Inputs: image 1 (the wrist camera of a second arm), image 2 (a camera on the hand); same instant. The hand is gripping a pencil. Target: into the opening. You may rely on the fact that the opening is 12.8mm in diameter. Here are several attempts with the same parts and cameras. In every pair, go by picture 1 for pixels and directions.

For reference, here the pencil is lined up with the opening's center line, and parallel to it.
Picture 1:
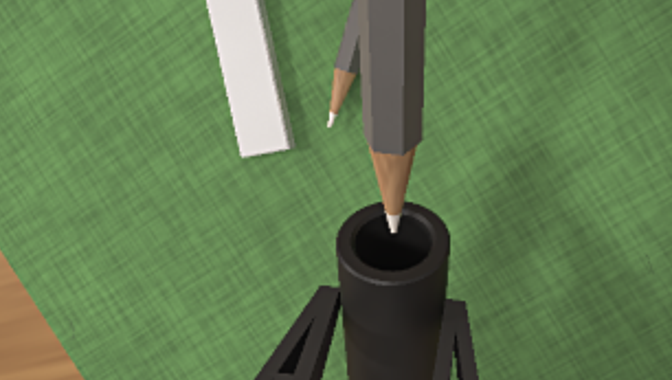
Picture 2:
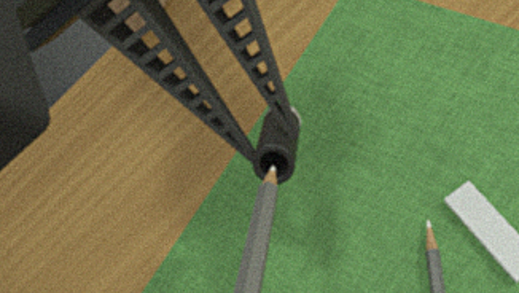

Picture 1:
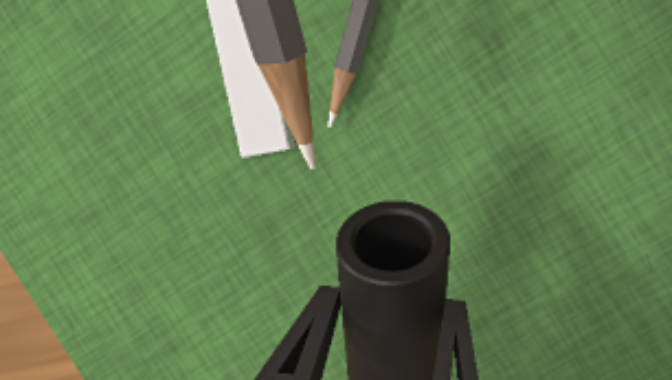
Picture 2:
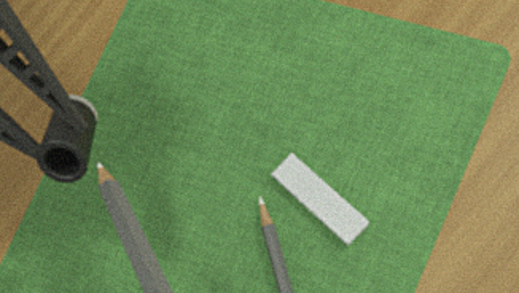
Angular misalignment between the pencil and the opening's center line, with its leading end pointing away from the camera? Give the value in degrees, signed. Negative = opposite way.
-13
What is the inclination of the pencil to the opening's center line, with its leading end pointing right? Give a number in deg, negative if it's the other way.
9
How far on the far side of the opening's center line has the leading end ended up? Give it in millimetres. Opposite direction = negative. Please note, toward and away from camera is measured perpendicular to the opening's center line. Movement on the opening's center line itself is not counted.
10
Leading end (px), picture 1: (313, 168)
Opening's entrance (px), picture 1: (393, 238)
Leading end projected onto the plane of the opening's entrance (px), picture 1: (317, 202)

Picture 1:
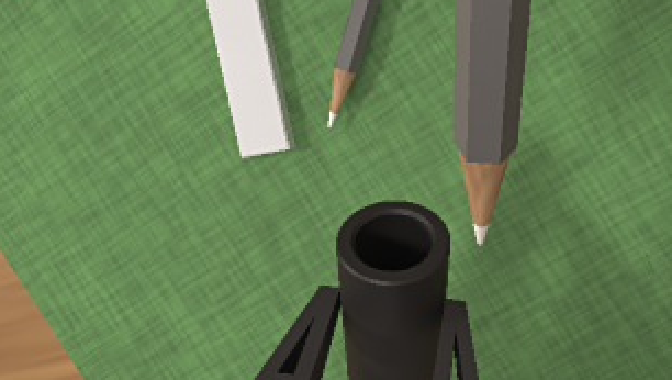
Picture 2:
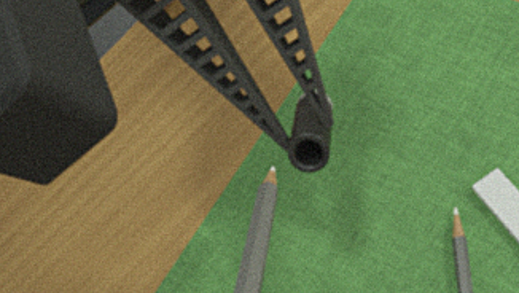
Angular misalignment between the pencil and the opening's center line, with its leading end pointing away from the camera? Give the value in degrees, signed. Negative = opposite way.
1
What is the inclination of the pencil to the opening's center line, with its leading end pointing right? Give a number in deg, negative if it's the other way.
2
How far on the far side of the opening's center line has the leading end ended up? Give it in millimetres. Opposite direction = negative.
-7
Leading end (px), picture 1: (480, 242)
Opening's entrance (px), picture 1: (393, 238)
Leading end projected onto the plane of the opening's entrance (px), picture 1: (476, 273)

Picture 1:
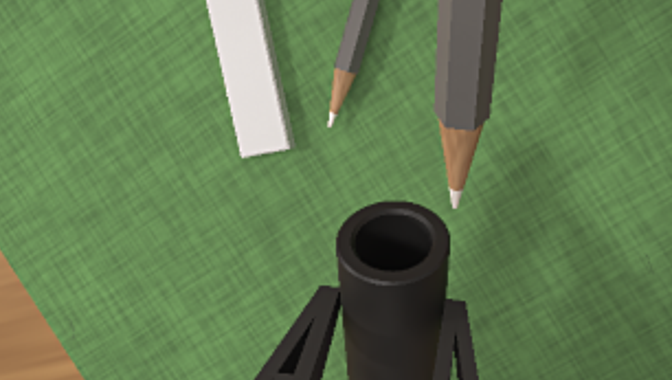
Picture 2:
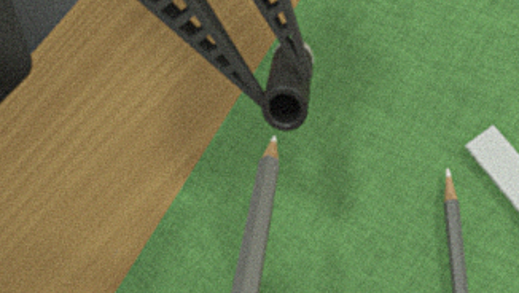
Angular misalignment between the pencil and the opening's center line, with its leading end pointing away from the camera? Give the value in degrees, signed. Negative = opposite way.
0
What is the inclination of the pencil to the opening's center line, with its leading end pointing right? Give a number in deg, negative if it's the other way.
0
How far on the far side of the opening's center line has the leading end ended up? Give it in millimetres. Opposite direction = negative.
6
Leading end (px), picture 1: (455, 206)
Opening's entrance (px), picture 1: (393, 238)
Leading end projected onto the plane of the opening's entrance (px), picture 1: (454, 216)

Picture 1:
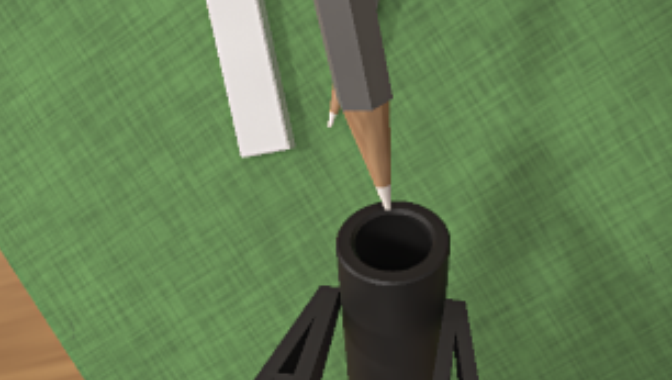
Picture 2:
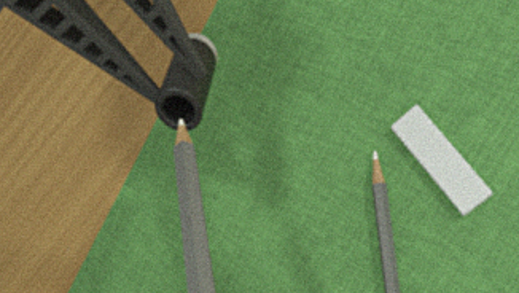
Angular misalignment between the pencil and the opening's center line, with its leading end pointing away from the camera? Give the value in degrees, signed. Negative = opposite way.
-10
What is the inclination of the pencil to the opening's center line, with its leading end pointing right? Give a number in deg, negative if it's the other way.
9
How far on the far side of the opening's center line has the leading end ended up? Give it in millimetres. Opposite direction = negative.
2
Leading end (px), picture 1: (388, 208)
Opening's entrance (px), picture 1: (393, 238)
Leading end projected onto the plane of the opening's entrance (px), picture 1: (388, 231)

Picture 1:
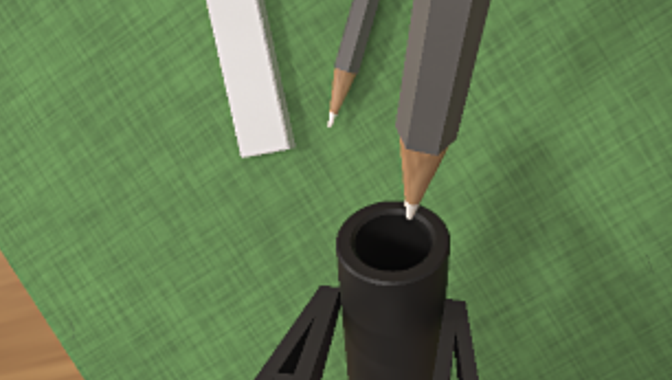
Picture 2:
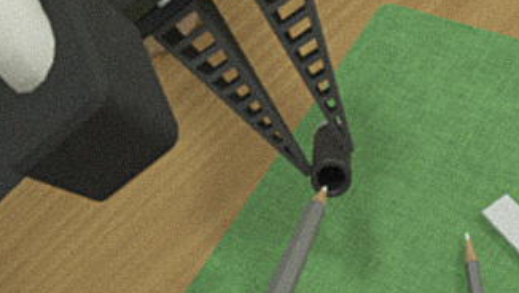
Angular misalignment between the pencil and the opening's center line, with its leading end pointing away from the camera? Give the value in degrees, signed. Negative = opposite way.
8
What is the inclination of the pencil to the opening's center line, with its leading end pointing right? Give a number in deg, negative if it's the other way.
-6
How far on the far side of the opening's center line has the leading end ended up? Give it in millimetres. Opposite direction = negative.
-1
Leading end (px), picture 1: (409, 217)
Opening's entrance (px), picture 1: (393, 238)
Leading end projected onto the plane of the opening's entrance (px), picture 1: (409, 243)
